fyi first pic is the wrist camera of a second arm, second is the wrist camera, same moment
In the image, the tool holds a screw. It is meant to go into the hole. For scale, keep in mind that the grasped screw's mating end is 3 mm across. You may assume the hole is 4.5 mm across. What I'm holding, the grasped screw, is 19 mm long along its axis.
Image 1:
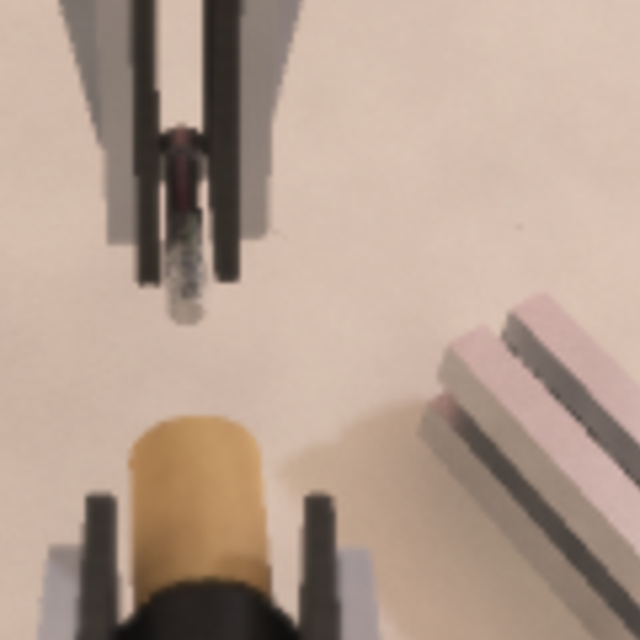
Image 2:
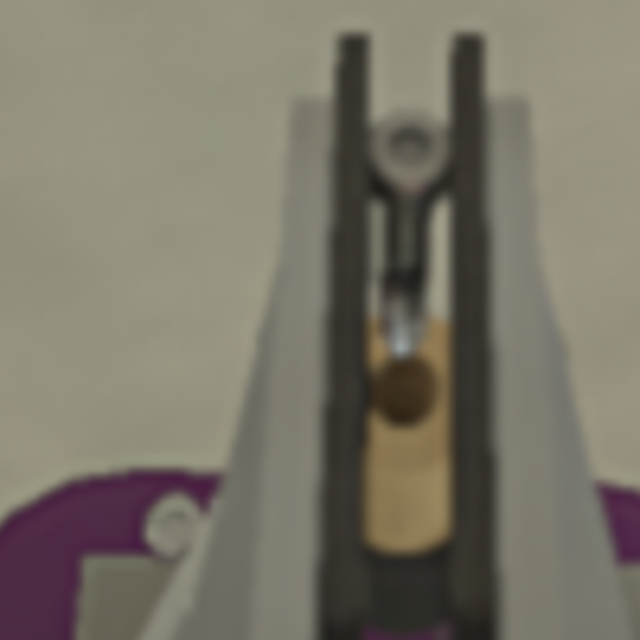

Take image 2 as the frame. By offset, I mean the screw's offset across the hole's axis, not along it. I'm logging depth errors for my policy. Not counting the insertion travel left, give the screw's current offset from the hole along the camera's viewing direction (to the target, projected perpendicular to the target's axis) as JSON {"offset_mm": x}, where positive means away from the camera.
{"offset_mm": -1.3}
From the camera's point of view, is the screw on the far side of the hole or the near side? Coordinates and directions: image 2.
The near side
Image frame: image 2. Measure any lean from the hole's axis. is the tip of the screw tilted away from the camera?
no
